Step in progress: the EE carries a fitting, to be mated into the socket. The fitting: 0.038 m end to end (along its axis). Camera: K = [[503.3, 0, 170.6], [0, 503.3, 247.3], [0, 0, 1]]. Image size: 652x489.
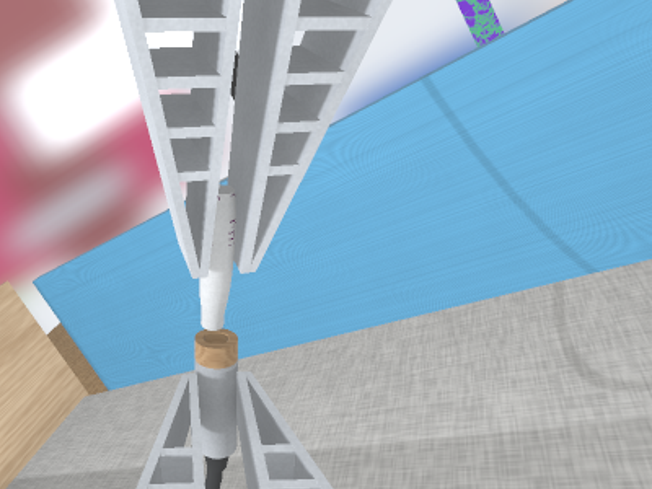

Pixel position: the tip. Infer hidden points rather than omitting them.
[212, 324]
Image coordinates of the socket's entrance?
[216, 337]
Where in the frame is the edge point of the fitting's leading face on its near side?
[212, 331]
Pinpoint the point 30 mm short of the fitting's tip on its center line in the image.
[219, 221]
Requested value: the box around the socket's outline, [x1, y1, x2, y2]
[203, 332, 228, 343]
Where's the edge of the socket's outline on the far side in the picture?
[216, 332]
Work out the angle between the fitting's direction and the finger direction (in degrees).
7°
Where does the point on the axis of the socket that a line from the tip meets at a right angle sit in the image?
[216, 328]
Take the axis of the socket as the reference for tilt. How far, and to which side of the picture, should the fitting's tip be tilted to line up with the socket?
4° to the right
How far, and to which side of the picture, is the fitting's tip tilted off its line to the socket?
4° to the left
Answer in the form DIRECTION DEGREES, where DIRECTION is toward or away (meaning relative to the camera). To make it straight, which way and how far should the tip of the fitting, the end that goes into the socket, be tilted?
toward 10
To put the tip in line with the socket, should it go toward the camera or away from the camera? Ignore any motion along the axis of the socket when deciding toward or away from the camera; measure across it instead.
Toward
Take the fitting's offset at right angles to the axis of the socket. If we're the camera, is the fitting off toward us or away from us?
away from us
